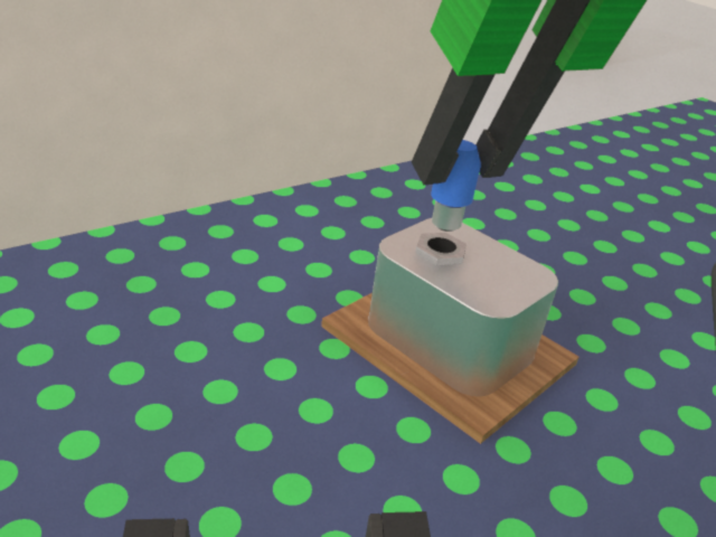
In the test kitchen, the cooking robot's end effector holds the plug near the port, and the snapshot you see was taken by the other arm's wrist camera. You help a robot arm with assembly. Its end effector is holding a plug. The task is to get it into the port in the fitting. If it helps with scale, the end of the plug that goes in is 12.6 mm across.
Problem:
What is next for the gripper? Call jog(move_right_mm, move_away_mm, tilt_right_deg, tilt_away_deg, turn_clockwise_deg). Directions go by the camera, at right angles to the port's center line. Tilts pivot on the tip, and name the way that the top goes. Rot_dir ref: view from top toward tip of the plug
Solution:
jog(0.0, -0.1, 0, 0, 0)
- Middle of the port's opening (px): x=441, y=245
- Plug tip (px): x=445, y=226
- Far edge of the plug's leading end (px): x=446, y=221
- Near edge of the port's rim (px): x=440, y=252
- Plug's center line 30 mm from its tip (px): x=459, y=161
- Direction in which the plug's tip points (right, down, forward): [-0.11, 0.83, 0.55]
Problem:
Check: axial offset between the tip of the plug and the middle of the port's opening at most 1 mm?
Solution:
No
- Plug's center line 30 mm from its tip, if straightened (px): x=459, y=161
